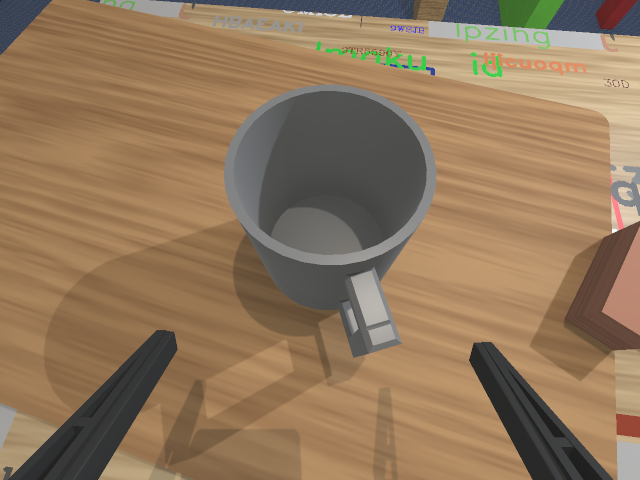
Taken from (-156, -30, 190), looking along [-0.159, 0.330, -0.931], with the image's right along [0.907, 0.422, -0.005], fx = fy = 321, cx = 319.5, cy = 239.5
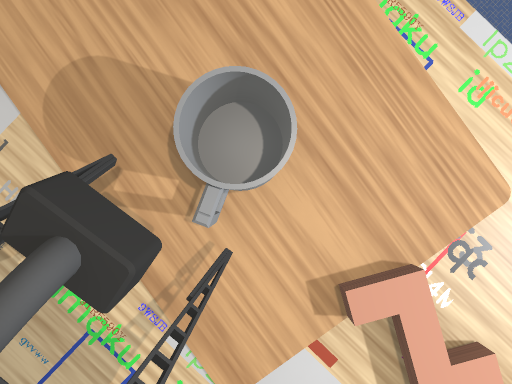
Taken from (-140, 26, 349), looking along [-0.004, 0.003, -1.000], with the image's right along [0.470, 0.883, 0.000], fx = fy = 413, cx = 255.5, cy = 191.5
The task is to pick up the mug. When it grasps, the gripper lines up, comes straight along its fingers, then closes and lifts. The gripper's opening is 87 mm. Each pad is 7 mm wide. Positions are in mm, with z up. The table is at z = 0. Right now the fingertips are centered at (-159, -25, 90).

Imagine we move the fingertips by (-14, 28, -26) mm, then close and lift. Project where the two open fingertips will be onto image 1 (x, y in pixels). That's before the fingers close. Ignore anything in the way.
(214, 264) and (428, 271)

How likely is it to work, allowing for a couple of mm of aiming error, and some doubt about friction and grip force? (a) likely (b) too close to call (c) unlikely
a

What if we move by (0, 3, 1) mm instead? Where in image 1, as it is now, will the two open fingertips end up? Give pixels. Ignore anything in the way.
(180, 331) and (474, 342)
